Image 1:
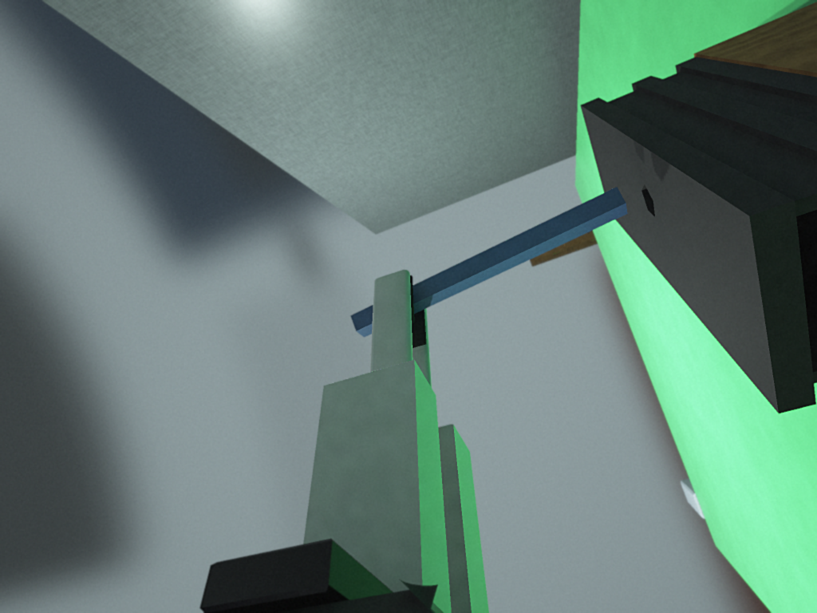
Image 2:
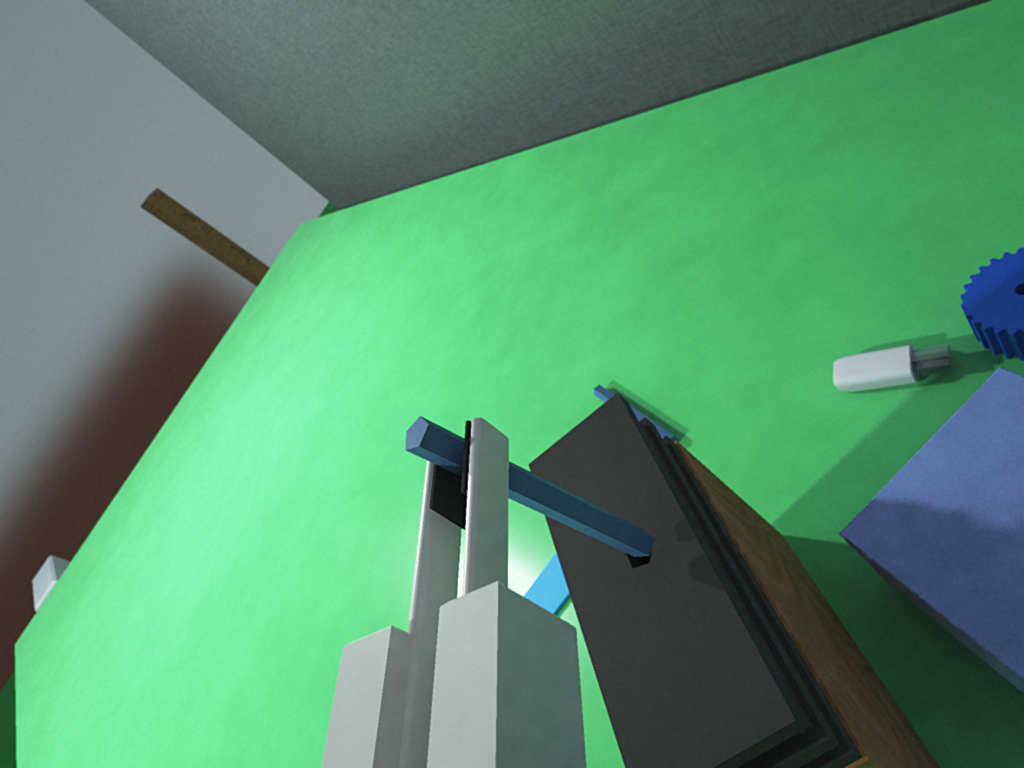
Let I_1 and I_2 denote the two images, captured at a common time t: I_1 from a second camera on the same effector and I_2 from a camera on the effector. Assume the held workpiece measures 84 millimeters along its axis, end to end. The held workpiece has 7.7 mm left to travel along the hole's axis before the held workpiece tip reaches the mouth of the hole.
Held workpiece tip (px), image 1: [620, 199]
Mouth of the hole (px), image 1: [648, 200]
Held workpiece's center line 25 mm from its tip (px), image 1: [535, 239]
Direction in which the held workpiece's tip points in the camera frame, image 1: [0.88, -0.42, -0.23]
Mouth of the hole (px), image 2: [639, 553]
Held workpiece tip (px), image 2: [642, 544]
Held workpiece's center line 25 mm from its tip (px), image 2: [587, 517]
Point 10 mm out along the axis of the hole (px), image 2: [621, 540]
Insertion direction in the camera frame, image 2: [0.66, 0.52, 0.55]
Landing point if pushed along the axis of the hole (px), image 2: [656, 553]
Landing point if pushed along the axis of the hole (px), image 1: [649, 188]
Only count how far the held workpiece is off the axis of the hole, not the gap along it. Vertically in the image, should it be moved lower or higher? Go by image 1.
Lower
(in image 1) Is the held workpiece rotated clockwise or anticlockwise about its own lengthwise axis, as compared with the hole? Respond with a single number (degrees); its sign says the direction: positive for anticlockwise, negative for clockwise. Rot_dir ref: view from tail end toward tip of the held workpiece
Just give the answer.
-14
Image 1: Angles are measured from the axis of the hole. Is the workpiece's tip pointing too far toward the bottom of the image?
No
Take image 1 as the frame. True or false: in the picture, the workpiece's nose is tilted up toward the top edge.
True
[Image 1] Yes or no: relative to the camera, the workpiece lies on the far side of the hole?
No
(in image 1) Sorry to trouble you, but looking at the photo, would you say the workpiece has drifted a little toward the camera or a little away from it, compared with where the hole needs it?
toward
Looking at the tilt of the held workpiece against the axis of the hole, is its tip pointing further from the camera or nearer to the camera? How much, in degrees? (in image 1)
Further, 1°
